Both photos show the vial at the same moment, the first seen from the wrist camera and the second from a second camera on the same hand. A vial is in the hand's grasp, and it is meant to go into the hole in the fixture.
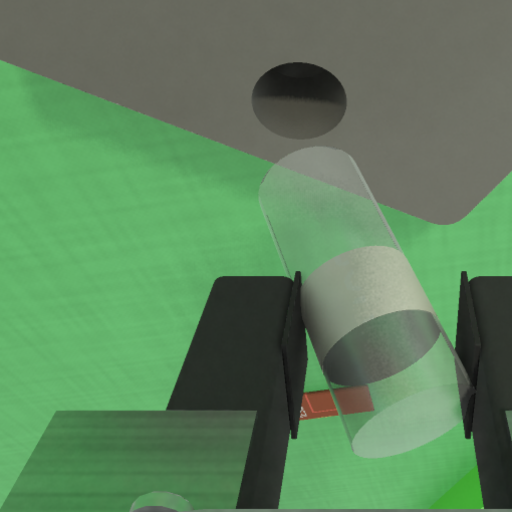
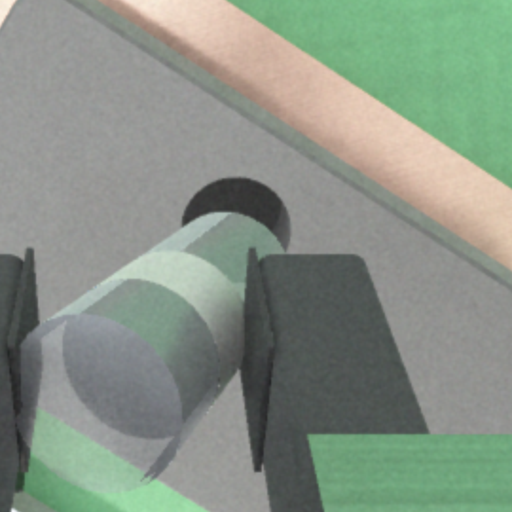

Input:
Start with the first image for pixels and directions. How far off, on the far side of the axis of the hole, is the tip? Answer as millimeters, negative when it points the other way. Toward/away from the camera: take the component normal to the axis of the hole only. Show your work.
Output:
The first image: tip at (307, 183), hole at (299, 103)
The second image: tip at (229, 272), hole at (235, 230)
Let g be the gap along the axis, d the offset away from the first image's camera, and s the offset to the right in the first image
s ≈ 1.3 mm
In the first image it looks 13.8 mm out along the axis: 0.61 g + 0.79 d - 0.01 s = 13.8
In the second image it looks 5.9 mm out along the axis: 0.26 g - 0.95 d - 0.18 s = 5.9
Solving: g = 22.9 mm, d = -0.2 mm
So: -0.2

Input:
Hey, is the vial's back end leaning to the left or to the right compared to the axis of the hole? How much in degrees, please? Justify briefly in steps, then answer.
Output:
Tip at (307, 183)
30 mm back along its center line: (368, 317)
If it were straight, that would be at (310, 326)
The difference has a component of 58.0 px to the right
At about 6.74 px/mm, that's 58.0 / 6.74 = 8.6 mm
Its back end leans asin(8.6 / 30) = 17° that way, so its tip points to the left
So: right, 17°

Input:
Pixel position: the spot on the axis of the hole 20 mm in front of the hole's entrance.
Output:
(300, 172)

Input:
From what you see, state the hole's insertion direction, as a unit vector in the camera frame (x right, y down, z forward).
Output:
[-0.08, -0.77, 0.63]

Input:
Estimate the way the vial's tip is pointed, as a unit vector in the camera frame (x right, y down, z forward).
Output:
[-0.37, -0.73, 0.58]

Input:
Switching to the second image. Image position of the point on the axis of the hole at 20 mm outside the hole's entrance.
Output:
(238, 264)

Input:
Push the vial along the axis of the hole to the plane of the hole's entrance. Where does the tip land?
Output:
(227, 231)

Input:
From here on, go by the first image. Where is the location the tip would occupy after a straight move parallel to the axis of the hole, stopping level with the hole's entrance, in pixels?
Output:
(306, 101)
